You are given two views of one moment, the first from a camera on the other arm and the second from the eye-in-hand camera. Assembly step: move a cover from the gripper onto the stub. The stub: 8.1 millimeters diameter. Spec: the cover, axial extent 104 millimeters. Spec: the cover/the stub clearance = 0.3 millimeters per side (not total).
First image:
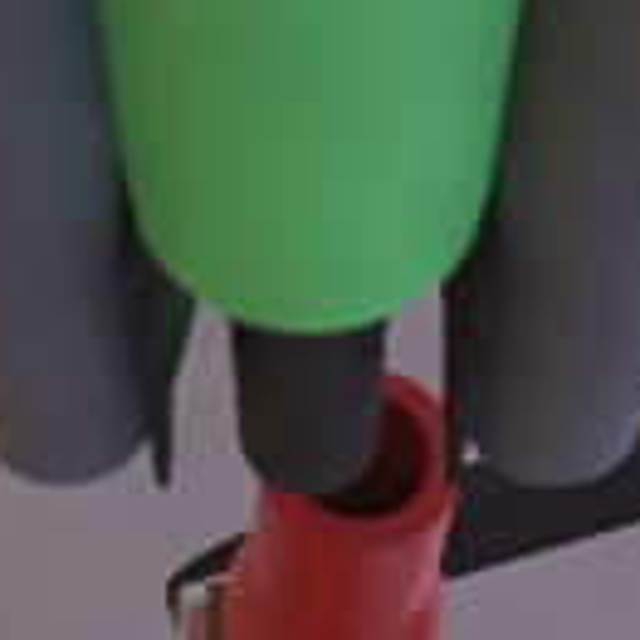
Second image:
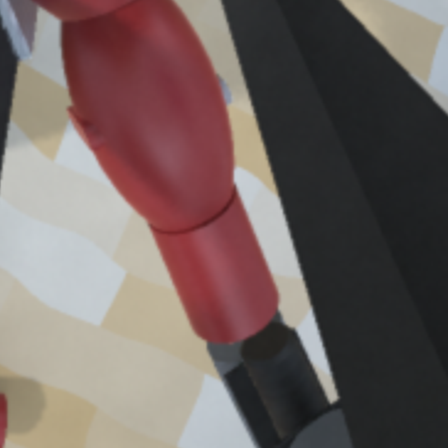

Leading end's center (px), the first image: (361, 455)
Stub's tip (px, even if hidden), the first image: (308, 433)
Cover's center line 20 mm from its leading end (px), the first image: (341, 570)
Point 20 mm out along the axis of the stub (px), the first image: (308, 542)
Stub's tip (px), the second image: (265, 340)
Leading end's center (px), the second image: (235, 309)
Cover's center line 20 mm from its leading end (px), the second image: (183, 184)
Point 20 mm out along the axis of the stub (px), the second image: (212, 230)
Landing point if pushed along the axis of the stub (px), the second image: (262, 365)
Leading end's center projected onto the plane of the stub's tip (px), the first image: (365, 394)
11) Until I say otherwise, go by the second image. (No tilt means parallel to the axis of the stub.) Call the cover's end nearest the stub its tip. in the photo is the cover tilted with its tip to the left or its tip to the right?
left
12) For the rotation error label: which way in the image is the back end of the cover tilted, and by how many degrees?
Right, 3°
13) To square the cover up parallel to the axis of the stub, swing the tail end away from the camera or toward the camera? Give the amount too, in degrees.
3° toward
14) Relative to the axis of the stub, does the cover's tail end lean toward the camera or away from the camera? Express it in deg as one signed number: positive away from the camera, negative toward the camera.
3
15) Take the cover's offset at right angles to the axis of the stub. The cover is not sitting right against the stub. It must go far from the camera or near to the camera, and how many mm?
Far from the camera, by 3.6 mm.
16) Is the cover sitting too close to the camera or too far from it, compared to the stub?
Too close
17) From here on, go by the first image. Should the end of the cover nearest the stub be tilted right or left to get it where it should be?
left
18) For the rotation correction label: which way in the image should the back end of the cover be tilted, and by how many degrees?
Right, 3°
